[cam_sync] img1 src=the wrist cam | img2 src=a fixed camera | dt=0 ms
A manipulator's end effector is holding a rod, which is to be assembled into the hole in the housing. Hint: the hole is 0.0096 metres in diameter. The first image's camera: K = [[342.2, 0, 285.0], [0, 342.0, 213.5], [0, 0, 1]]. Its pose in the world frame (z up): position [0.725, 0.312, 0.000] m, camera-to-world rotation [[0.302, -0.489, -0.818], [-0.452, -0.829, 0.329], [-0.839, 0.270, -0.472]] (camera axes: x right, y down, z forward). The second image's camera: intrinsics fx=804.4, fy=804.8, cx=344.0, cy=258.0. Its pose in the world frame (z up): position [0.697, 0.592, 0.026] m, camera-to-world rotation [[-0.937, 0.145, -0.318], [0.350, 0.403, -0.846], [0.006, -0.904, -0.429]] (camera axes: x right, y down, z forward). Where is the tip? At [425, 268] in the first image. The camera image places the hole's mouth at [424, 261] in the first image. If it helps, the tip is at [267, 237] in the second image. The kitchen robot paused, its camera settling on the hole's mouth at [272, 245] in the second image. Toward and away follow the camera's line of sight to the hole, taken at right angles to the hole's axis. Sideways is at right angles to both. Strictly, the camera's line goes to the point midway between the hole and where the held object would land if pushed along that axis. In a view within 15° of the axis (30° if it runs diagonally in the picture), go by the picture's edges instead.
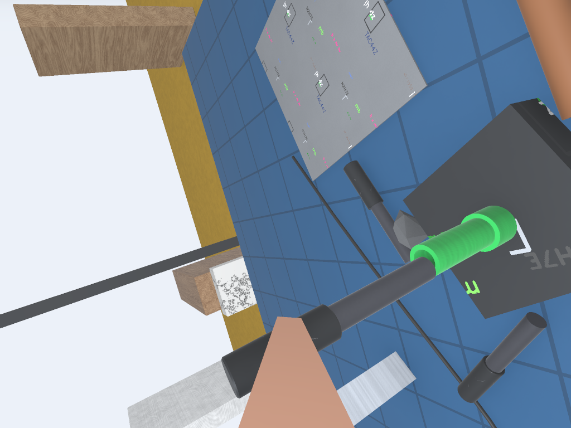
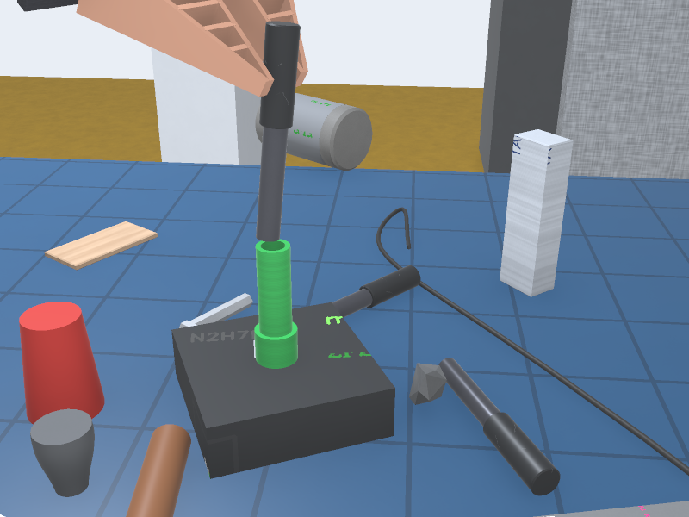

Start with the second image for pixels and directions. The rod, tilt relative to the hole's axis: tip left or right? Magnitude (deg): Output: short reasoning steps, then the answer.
Tip at [267, 237]
50 mm back along its center line: [277, 110]
If it were straight, that would be at [263, 110]
The difference has a component of 14.0 px right
At about 2.76 px/mm, that's 14.0 / 2.76 = 5.1 mm
Its rear end leans asin(5.1 / 50) = 6° that way, so its tip points left
Answer: Left, 6 degrees

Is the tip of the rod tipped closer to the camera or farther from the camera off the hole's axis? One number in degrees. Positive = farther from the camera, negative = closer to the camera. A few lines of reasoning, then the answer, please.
If it were straight, the rod would be seen about 66° from end-on
It's seen about 69° from end-on
Its rear end leans 69 - 66 = 3° farther from the camera, so its tip points closer to the camera
Answer: -3

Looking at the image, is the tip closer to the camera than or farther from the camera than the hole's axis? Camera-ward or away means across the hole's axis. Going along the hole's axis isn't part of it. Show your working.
The second image: tip at [267, 237], hole at [272, 245]
The first image: tip at [425, 268], hole at [424, 261]
Let g be the gap along the axis, d the offset away from the second image's camera, and s the offset to the right in the second image
s ≈ -1.9 mm
In the second image it looks 3.3 mm out along the axis: 0.91 g + 0.41 d = 3.3
In the first image it looks 2.5 mm across the axis (down is positive): 0.98 d - 0.22 s = 2.5
Solving: g = 2.7 mm, d = 2.1 mm
Answer: Farther

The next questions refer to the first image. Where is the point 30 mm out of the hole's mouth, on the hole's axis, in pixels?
[368, 290]

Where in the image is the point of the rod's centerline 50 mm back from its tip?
[316, 329]

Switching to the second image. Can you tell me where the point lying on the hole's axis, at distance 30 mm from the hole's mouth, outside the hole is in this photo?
[270, 172]

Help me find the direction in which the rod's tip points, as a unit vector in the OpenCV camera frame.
[-0.10, 0.92, 0.38]

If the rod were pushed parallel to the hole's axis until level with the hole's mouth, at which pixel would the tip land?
[268, 243]

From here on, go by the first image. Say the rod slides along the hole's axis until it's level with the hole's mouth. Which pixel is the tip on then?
[430, 265]

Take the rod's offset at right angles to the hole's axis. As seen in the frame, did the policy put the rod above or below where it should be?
Below

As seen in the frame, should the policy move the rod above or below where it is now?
Above
